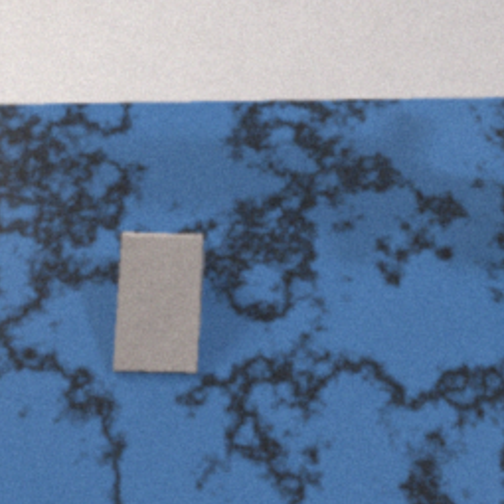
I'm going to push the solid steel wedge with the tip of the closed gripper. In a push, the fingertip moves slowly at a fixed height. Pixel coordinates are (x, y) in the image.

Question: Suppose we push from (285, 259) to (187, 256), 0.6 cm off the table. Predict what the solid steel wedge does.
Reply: It slides, and turns counterclockwise by about 20° (seen from above).
